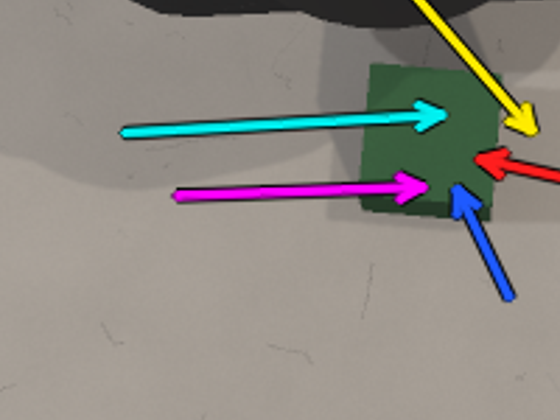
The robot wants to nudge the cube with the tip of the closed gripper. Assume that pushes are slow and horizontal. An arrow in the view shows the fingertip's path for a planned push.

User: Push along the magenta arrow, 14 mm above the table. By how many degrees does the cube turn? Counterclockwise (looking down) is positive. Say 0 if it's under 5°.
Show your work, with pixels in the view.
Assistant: The push goes from (177, 195) to (421, 187).
In the view, it goes mostly right.
The center of mass is at (431, 143).
The push's line passes below the center of mass.
Pushing right, below the center of mass, turns it counterclockwise.
Answer: 34
